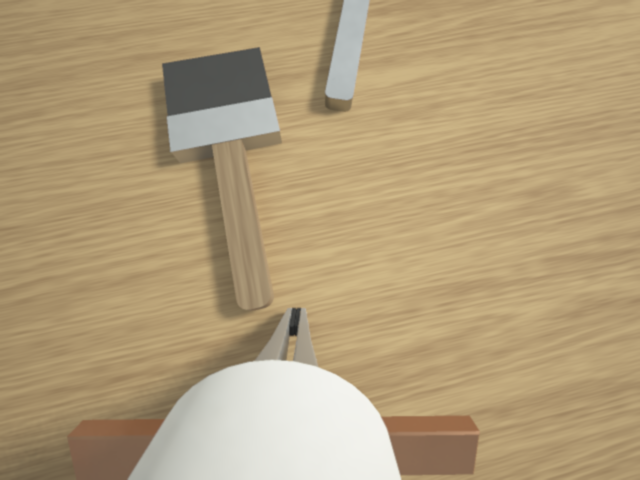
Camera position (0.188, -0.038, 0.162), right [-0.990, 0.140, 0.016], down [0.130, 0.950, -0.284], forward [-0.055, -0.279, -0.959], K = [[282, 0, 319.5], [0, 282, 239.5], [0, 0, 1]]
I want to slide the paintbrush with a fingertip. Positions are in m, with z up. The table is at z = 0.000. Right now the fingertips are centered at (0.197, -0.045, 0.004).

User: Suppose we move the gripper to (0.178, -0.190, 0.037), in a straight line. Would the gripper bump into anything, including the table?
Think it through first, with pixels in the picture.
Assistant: Path of the gripper's tip: (296, 312) to (296, 49)
Height above the table: 0.004 m to 0.037 m
Nothing is in the way.
Answer: No.

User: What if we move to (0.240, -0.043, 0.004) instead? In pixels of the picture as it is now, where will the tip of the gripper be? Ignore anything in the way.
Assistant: (217, 326)

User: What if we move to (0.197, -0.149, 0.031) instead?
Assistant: (271, 119)

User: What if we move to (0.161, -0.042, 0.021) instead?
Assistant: (369, 307)
